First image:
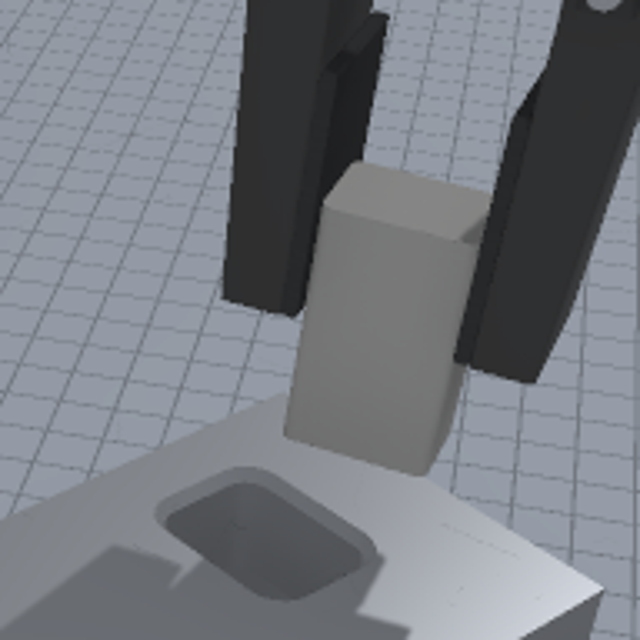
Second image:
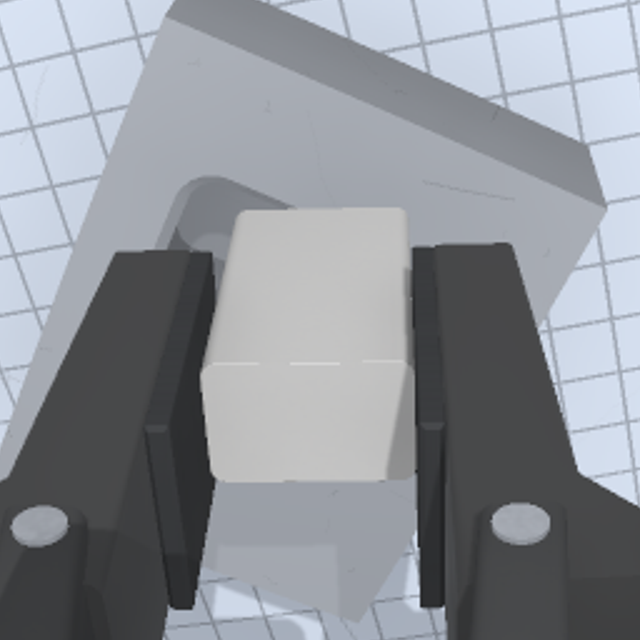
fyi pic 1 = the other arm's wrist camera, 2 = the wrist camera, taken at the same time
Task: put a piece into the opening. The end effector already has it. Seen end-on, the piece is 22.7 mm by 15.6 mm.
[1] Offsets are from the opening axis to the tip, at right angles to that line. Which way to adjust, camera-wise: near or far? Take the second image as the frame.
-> Far.

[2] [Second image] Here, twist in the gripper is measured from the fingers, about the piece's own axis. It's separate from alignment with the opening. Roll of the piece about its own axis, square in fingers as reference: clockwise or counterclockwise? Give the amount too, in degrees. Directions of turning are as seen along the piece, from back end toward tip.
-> 0°

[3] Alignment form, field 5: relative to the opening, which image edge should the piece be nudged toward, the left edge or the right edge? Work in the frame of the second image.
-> Left edge

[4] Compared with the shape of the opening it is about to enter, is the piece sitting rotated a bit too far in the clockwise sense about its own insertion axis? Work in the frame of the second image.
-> No

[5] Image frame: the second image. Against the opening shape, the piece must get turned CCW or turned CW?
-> CW

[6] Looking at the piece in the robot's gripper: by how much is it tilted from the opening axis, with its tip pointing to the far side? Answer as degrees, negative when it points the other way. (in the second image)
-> 0

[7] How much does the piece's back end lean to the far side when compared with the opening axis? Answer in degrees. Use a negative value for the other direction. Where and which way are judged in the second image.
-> 0

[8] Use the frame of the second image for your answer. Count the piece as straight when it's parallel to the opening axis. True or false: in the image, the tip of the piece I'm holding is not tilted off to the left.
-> False

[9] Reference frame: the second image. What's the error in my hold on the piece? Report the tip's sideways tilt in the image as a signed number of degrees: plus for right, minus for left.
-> -2°
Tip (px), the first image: (367, 431)
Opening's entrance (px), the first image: (264, 530)
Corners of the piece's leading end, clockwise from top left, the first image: (313, 386), (453, 426), (424, 480), (279, 436)
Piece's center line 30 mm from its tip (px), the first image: (405, 253)
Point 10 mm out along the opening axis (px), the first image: (271, 477)
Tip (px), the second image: (323, 261)
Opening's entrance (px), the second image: (259, 273)
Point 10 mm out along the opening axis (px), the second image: (251, 306)
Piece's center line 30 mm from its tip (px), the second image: (313, 384)
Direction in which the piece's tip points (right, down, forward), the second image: [0.02, -0.42, 0.91]
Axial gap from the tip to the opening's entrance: 15.8 mm
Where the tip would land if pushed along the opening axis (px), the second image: (331, 211)
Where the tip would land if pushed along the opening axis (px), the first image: (351, 516)

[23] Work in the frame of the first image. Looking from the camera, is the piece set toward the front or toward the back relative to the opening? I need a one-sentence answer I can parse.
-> It is set toward the back.

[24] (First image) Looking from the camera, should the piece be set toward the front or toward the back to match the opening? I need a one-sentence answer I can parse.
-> It should be set toward the front.
